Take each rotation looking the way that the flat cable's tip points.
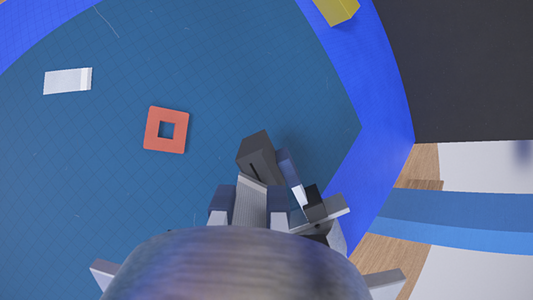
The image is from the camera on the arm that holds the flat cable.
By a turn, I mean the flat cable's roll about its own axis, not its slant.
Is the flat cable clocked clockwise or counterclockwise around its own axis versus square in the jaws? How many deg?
clockwise, 31°
